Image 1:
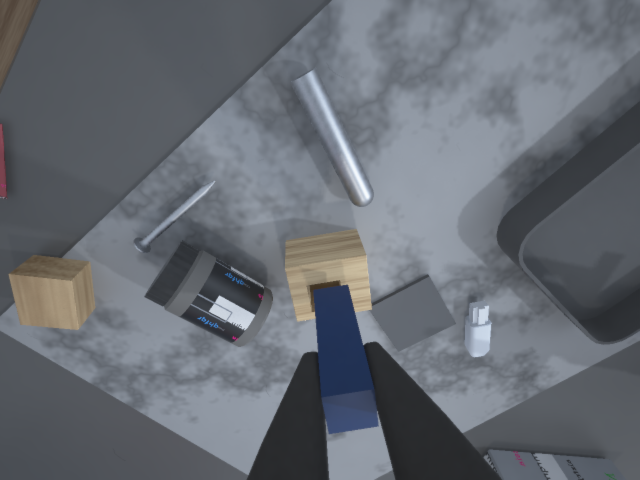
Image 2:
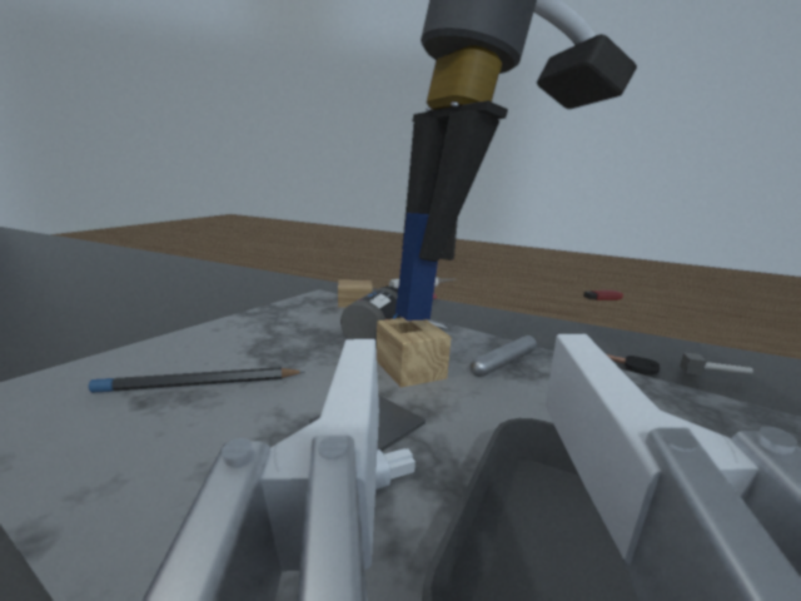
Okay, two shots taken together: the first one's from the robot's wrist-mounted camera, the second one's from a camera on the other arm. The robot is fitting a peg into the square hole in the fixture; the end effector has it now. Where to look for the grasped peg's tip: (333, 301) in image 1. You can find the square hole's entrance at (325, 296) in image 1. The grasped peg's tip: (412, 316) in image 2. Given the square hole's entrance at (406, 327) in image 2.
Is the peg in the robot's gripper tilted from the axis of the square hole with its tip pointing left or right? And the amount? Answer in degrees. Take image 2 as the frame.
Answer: Left, 3 degrees
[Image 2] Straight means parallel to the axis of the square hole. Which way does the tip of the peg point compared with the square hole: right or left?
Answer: Left
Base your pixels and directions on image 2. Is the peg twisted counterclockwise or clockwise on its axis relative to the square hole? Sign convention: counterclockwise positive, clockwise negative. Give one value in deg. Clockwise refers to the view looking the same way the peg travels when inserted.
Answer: 0
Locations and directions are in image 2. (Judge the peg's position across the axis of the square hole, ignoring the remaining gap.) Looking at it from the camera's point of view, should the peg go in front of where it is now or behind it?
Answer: behind
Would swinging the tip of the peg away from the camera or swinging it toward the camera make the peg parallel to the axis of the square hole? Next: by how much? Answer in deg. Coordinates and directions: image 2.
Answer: Away, 2 degrees
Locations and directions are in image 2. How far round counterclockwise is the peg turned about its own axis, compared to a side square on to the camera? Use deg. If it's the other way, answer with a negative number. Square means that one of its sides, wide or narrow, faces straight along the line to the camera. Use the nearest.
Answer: 29
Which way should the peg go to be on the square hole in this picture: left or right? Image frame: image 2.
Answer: left
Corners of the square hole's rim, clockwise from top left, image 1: (306, 285), (340, 280), (344, 306), (311, 312)
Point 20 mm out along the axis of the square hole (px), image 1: (328, 317)
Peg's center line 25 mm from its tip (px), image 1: (337, 328)
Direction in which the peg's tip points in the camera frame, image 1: [-0.06, -0.40, 0.92]
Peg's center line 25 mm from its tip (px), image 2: (416, 284)
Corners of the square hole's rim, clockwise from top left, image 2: (389, 324), (411, 321), (423, 330), (399, 333)
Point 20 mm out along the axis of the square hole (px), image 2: (407, 303)
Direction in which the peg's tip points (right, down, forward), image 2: [-0.10, 0.95, 0.29]
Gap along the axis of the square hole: 10.4 mm
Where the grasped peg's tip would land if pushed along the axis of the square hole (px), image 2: (411, 328)
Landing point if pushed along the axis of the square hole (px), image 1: (331, 291)
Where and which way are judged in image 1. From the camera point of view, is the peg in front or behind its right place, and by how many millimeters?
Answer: In front, 3.1 mm
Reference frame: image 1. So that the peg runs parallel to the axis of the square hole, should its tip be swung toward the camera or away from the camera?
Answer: Toward
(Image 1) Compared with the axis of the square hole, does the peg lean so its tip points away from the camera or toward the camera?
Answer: Away
